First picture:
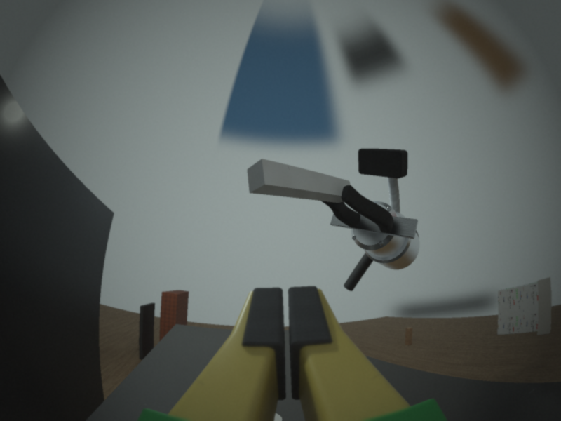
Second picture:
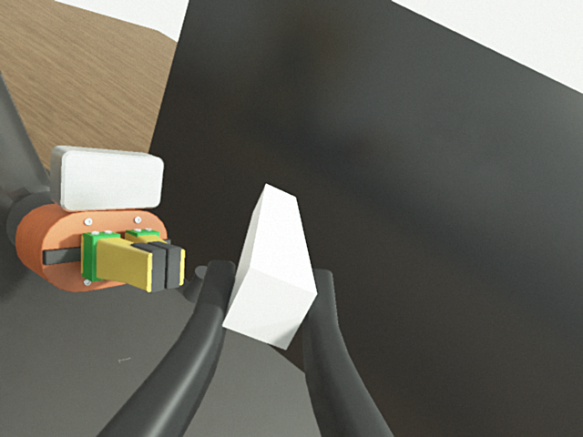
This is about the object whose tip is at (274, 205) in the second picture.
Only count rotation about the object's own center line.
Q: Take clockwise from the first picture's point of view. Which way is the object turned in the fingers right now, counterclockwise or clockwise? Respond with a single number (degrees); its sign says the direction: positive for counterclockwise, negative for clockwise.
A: 19

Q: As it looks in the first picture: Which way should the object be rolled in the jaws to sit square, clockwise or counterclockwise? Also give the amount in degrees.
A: clockwise, 19°

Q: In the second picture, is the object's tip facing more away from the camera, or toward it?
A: away
